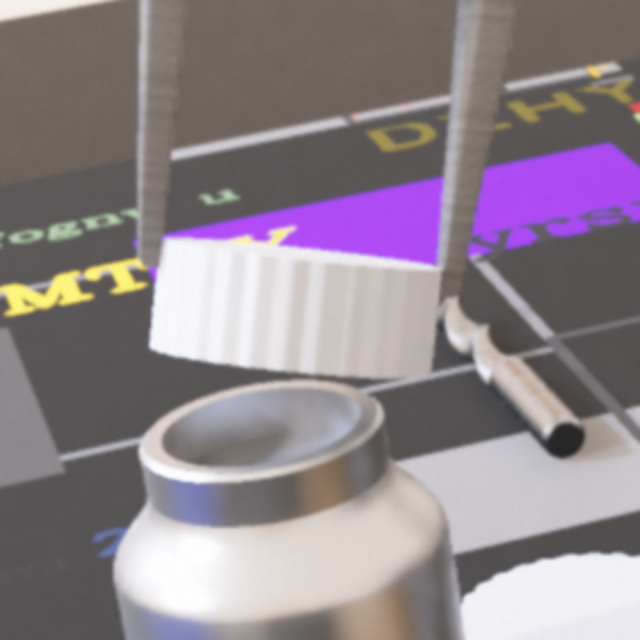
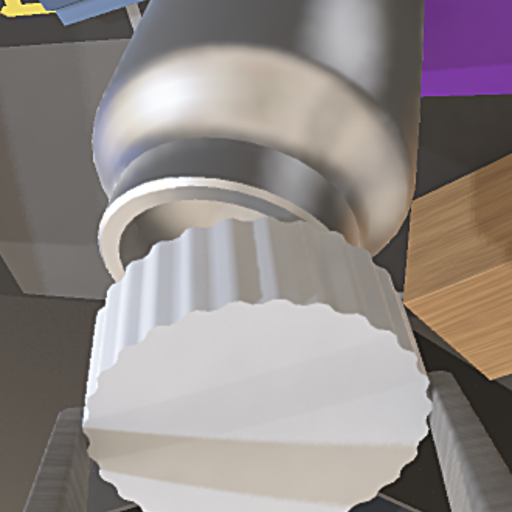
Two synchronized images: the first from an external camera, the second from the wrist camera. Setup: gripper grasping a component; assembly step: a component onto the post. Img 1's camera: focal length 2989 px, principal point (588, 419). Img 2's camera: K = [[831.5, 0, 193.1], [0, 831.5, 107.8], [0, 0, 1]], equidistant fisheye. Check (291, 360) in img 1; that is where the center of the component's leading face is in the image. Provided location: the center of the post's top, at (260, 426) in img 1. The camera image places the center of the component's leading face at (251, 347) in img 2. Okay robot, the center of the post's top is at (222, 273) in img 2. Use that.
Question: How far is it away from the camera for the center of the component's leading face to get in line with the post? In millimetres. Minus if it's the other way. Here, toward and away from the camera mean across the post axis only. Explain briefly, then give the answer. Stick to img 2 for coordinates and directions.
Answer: Img 2: leading end at (251, 347), post at (222, 273)
Img 1: leading end at (291, 360), post at (260, 426)
Let g be the gap along the axis, d the offset away from img 2's camera, and s the offset to the right in img 2
s ≈ 8.4 mm
In img 2 it looks 11.2 mm out along the axis: 0.81 g + 0.59 d - 0.02 s = 11.2
In img 1 it looks 11.7 mm out along the axis: 0.93 g - 0.36 d - 0.08 s = 11.7
Solving: g = 13.6 mm, d = 0.7 mm
Answer: -0.7
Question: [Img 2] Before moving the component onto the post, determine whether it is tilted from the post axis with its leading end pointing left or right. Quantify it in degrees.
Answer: 12 degrees left
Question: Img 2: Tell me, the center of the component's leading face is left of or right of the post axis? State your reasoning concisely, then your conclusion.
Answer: Leading end at (251, 347), post at (222, 273)
Gap along the axis ≈ 13.5 mm
Pushed straight on, it lands at (265, 286)
Its miss has a component of 45.2 px right
Scale that way ≈ 5.41 px/mm
Offset = 45.2 / 5.41 = 8.4 mm
Answer: right
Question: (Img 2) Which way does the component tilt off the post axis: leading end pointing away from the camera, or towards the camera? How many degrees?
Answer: 19 degrees away
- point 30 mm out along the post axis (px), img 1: (236, 284)
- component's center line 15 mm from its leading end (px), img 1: (299, 284)
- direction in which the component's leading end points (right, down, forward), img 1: [-0.11, 0.99, 0.08]
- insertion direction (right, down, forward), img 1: [0.12, 0.92, 0.38]
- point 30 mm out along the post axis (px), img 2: (181, 414)
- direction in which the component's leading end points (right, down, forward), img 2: [-0.01, -0.43, 0.90]
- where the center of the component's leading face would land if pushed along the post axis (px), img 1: (301, 423)
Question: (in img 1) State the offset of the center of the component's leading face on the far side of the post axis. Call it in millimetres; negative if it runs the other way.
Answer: -2.4
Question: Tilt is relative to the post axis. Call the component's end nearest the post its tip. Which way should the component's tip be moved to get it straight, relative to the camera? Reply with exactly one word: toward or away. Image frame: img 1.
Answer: away
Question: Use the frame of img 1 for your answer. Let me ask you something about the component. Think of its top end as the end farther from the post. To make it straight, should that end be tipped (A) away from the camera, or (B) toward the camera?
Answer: B
